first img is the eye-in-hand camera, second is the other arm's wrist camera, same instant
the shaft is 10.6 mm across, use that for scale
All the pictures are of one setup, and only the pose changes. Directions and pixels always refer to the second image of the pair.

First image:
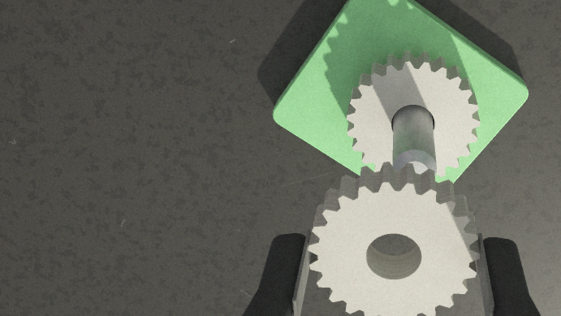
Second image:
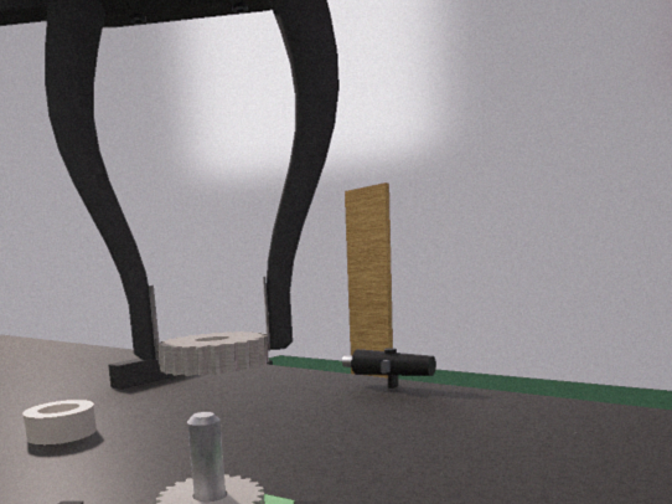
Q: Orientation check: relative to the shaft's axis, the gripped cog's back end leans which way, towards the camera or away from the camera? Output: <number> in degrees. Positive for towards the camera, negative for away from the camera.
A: 0

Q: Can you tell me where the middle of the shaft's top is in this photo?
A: (203, 414)

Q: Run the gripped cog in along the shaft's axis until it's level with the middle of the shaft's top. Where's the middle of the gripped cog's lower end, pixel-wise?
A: (217, 408)

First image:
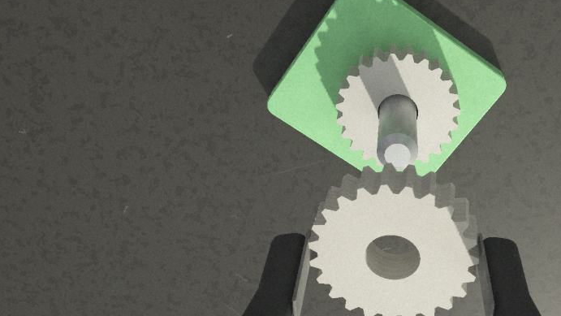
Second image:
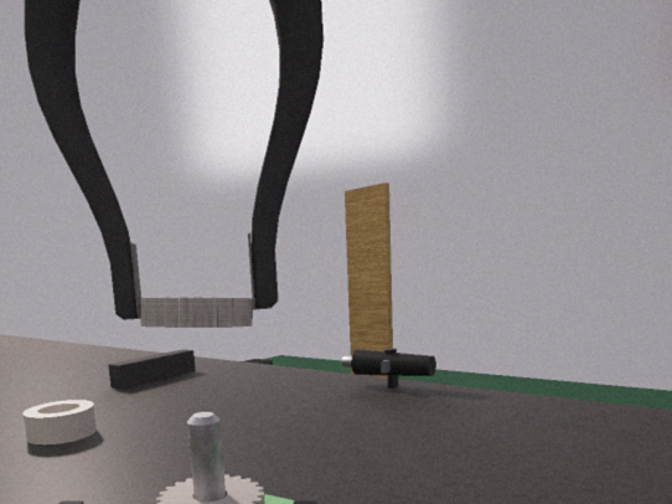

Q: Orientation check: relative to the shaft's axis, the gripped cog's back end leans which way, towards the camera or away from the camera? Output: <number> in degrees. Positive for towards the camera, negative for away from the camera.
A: -3

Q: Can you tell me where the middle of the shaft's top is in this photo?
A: (203, 414)

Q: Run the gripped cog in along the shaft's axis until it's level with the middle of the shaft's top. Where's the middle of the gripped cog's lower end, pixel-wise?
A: (204, 410)

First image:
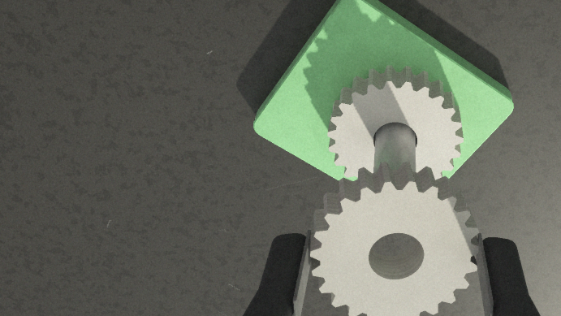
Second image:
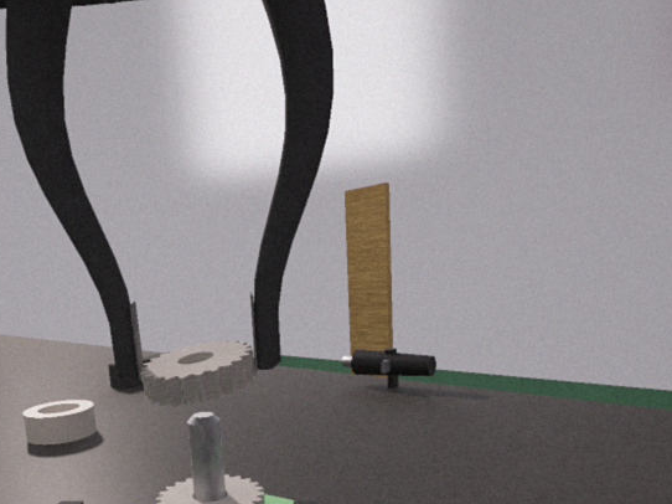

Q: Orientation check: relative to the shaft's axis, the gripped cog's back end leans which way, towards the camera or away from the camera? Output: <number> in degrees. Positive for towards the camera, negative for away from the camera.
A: 7

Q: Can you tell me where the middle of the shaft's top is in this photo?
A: (203, 414)

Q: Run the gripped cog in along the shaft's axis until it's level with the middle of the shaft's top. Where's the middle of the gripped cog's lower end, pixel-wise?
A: (204, 414)

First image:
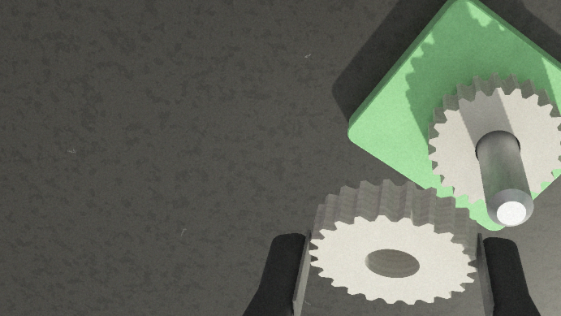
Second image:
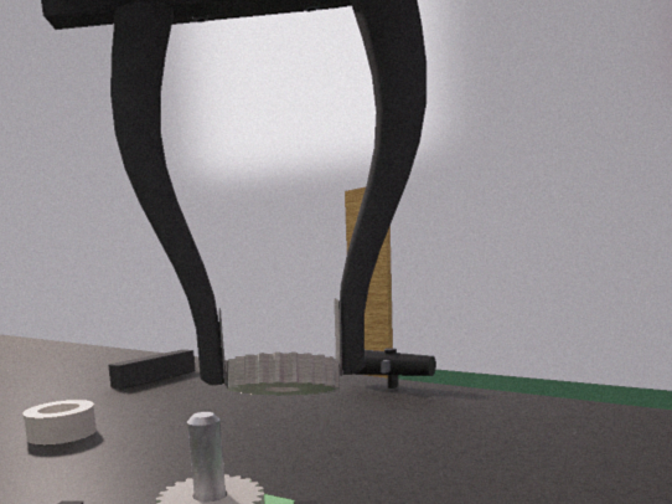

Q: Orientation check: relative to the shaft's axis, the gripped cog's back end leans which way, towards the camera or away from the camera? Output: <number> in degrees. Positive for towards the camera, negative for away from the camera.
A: -19

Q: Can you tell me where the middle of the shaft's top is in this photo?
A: (203, 414)

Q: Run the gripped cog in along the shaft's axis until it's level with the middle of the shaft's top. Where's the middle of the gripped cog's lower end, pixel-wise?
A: (283, 408)
